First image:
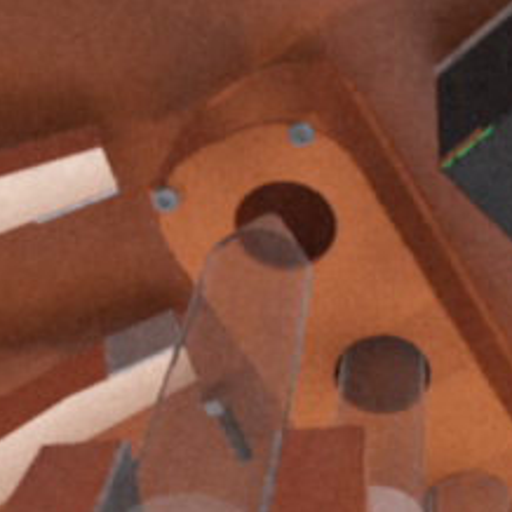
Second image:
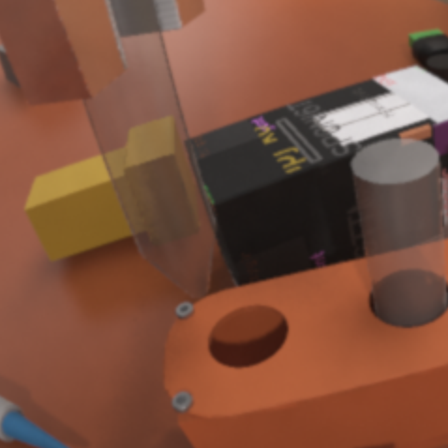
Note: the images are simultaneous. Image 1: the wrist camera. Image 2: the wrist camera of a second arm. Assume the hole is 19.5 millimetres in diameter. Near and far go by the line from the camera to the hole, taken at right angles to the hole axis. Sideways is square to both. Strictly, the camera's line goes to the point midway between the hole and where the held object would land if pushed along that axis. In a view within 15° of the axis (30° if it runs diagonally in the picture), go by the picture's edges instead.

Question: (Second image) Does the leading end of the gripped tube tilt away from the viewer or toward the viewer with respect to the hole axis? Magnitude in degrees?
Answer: Toward, 1°

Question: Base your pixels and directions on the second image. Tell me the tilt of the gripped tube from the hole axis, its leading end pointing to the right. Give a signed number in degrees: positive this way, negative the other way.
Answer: -1

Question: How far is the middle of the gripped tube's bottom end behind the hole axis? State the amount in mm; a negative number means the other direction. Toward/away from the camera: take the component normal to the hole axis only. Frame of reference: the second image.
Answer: +5
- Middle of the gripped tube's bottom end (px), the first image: (270, 224)
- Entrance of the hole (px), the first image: (285, 226)
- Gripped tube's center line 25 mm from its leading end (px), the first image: (247, 314)
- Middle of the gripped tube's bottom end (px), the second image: (199, 291)
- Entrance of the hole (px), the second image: (247, 334)
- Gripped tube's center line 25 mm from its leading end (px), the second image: (163, 197)
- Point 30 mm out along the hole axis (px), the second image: (208, 231)
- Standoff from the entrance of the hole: 13 mm
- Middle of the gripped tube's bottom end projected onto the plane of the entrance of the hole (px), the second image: (216, 331)
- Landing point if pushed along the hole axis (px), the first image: (280, 187)
